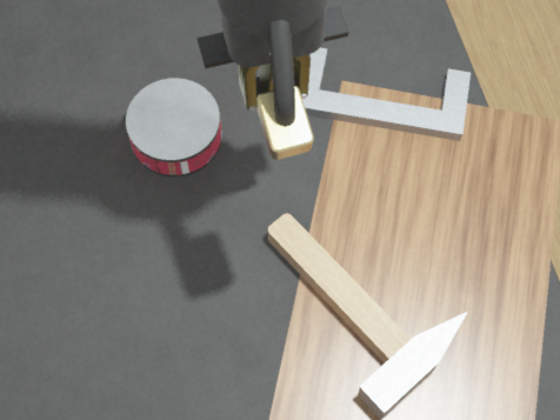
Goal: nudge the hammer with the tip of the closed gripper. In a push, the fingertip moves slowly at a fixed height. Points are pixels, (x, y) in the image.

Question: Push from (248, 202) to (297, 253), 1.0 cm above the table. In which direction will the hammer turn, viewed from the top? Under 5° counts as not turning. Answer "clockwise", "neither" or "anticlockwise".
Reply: neither
